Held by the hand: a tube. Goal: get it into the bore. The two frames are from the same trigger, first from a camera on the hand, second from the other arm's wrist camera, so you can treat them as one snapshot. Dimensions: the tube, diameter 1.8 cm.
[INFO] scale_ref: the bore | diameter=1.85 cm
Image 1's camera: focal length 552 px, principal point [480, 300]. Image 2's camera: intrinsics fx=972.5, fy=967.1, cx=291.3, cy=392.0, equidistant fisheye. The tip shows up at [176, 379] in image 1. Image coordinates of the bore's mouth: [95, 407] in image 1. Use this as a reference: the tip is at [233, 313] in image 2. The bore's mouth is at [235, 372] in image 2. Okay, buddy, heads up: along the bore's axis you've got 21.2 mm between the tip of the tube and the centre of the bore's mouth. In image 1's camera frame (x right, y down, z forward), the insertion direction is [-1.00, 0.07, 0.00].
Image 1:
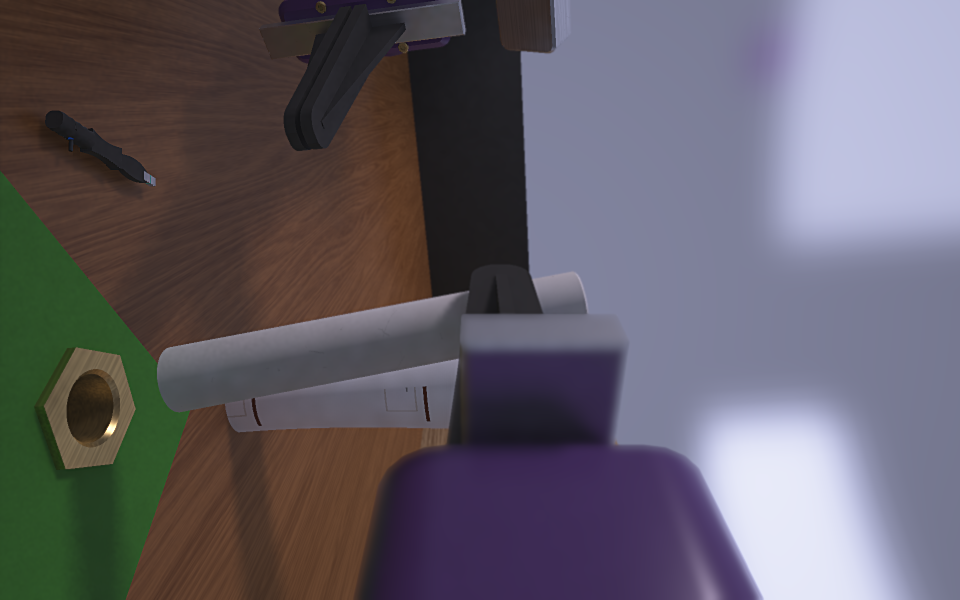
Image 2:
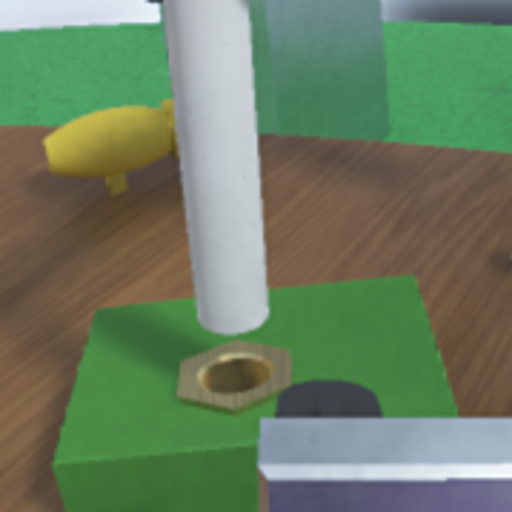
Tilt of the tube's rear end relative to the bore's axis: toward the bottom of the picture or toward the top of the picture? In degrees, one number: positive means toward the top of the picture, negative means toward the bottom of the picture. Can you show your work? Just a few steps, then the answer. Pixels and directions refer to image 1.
Tip at [176, 379]
50 mm back along its center line: [356, 345]
If it were straight, that would be at [357, 366]
The difference has a component of 21.1 px toward the top of the picture
At about 3.63 px/mm, that's 21.1 / 3.63 = 5.8 mm
Its rear end leans asin(5.8 / 50) = 7° that way, so its tip points toward the bottom of the picture
Answer: 7

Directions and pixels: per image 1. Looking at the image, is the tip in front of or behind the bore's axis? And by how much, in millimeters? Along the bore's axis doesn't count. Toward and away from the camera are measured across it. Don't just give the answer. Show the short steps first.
Image 1: tip at [176, 379], bore at [95, 407]
Image 2: tip at [233, 313], bore at [235, 372]
Let g be the gap along the axis, d the offset away from image 1's camera, and s the offset downward in image 1
s ≈ -6.0 mm
In image 1 it looks 18.1 mm out along the axis: 0.82 g + 0.57 d + 0.01 s = 18.1
In image 2 it looks 1.8 mm across the axis (right is positive): -0.87 d - 0.5 s = 1.8
Solving: g = 21.2 mm, d = 1.4 mm
Answer: behind, 1.4 mm

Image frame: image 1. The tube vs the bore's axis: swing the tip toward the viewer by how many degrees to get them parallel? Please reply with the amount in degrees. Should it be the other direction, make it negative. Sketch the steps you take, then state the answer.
If it were straight, the tube would be seen about 61° from end-on
It's seen about 62° from end-on
Its rear end leans 62 - 61 = 1° away from the viewer, so its tip points toward the viewer
Answer: -1
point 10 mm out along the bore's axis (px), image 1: [132, 405]
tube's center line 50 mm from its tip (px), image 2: [216, 133]
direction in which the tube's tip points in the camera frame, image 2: [0.04, 0.77, 0.63]
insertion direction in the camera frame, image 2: [0.10, 0.83, 0.55]
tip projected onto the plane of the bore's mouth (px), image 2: [243, 382]
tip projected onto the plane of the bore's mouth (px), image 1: [98, 385]
